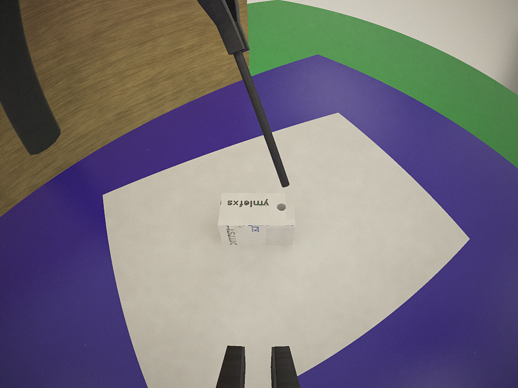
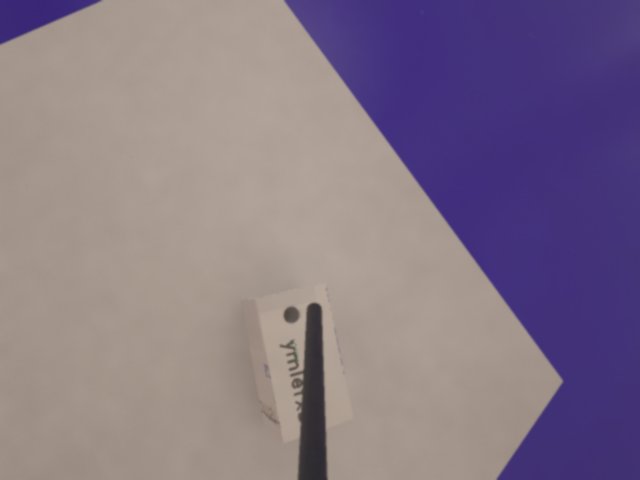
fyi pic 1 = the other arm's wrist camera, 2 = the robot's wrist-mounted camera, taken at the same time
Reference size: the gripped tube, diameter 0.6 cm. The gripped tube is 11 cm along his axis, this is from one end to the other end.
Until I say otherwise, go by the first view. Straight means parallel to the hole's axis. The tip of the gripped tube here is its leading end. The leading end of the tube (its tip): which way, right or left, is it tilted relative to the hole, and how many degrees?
Right, 22.1°

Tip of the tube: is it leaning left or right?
Right.

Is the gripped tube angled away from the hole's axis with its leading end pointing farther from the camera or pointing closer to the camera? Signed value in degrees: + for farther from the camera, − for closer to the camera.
-23.5

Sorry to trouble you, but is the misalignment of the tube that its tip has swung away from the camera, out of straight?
No

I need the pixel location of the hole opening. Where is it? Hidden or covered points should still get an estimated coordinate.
(281, 206)

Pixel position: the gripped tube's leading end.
(285, 185)

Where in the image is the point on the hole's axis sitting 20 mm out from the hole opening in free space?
(282, 190)

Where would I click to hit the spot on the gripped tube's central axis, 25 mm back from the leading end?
(274, 154)

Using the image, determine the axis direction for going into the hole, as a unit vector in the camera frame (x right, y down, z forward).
[0.01, 0.64, 0.77]

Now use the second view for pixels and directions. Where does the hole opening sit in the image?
(292, 315)

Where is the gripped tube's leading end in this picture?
(314, 309)

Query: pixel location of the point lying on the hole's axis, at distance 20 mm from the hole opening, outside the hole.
(307, 314)

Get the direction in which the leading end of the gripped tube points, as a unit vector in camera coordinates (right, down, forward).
[-0.01, -0.24, 0.97]

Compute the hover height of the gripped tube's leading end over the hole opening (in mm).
26.8

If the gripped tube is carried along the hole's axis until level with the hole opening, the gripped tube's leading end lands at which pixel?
(292, 310)

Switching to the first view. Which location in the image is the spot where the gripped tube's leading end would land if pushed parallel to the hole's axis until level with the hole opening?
(283, 207)

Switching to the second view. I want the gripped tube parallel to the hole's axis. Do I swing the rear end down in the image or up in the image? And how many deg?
23.8° up

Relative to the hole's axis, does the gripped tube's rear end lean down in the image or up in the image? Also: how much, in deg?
23.8° down
